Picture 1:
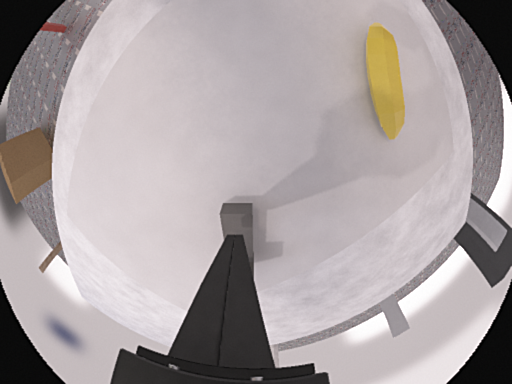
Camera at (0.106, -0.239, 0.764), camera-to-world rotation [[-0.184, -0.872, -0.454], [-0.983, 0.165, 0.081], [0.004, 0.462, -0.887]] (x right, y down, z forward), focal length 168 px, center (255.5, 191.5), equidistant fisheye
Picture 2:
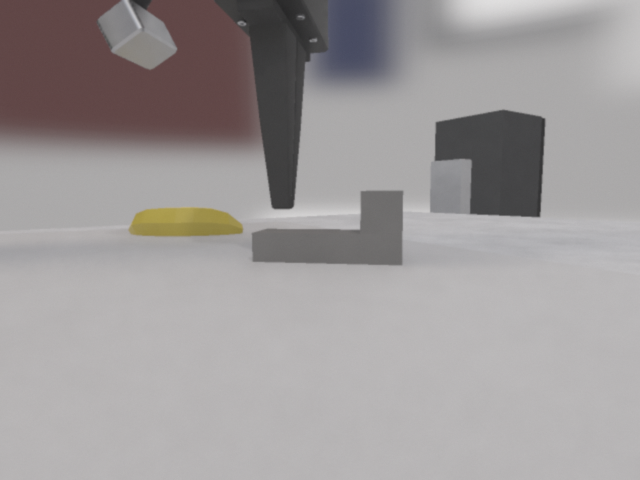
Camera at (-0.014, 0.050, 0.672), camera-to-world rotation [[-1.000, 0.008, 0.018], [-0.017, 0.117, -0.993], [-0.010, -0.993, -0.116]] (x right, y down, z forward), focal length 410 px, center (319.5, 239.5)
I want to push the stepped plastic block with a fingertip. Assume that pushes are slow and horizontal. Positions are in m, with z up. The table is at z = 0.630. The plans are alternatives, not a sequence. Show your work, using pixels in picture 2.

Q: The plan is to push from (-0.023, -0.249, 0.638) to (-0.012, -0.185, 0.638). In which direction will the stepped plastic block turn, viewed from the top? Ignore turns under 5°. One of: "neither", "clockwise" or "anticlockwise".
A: Center of mass: (342, 236)
Path: (340, 238) to (324, 250)
Looking along the push, its line passes 0.009 m right of the center of mass.
Pushing on the right turns it counterclockwise.
Answer: anticlockwise

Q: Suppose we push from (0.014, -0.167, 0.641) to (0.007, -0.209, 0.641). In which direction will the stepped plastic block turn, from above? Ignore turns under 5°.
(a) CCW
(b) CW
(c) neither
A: Center of mass: (342, 236)
Path: (274, 249) to (294, 240)
Looking along the push, its line passes 0.032 m left of the center of mass.
Pushing on the left turns it clockwise.
Answer: b

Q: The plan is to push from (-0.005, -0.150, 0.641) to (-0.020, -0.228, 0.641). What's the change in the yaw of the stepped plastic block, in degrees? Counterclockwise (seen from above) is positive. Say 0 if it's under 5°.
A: Center of mass: (342, 236)
Path: (309, 253) to (336, 236)
Looking along the push, its line passes 0.009 m left of the center of mass.
Pushing on the left turns it clockwise.
Answer: -58
